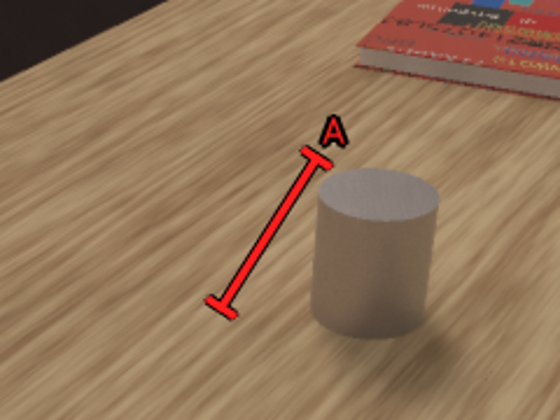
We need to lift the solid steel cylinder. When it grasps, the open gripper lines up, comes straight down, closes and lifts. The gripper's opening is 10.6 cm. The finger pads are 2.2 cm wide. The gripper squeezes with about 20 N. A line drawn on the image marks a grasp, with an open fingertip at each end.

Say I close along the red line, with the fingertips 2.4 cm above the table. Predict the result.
The fingers miss it, and close on air.
